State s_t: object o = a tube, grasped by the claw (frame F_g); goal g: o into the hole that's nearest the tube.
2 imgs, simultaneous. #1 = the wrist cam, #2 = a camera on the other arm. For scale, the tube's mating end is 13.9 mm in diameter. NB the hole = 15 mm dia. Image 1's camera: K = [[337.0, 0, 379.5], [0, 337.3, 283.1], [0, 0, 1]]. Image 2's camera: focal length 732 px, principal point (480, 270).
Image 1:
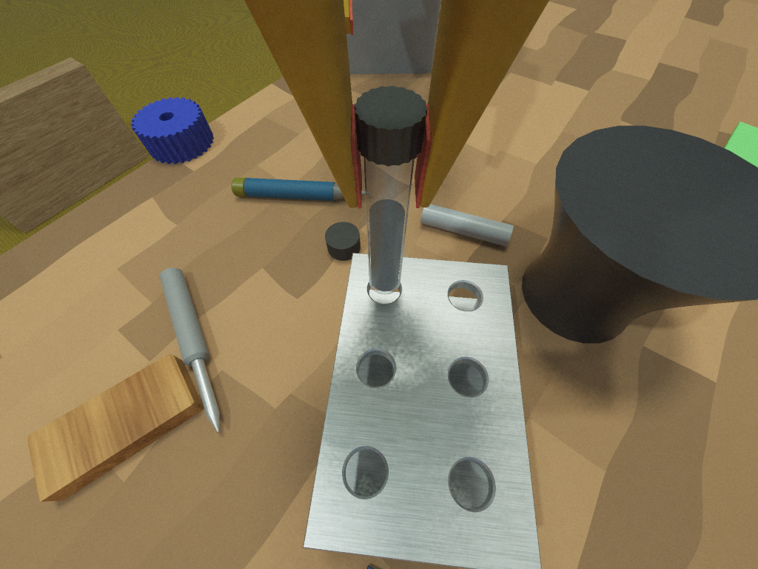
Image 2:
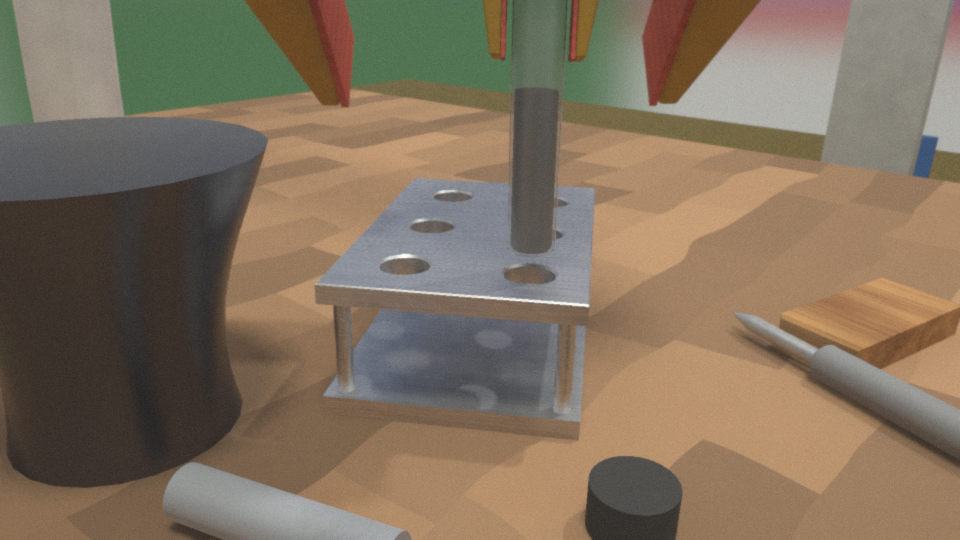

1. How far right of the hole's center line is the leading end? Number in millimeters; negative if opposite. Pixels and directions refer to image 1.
0.0

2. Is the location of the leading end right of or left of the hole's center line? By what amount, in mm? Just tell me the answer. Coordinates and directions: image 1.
0.0 mm

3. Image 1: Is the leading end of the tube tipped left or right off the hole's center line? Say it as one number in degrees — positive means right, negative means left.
-0.4

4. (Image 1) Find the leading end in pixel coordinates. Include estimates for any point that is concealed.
(384, 281)

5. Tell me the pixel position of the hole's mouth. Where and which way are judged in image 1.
(384, 288)

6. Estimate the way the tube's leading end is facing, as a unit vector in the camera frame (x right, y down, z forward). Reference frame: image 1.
[-0.01, 0.50, 0.86]

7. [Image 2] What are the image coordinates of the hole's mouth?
(529, 273)

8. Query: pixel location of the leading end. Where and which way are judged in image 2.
(530, 250)

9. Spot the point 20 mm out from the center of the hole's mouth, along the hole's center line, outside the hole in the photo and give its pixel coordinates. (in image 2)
(532, 207)

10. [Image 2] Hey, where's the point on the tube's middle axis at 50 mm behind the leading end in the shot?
(537, 70)

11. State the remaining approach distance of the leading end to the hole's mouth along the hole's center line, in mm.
7.0 mm

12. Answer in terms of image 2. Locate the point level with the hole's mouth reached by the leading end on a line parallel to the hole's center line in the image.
(529, 272)

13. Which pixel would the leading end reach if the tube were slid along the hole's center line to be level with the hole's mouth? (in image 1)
(384, 289)
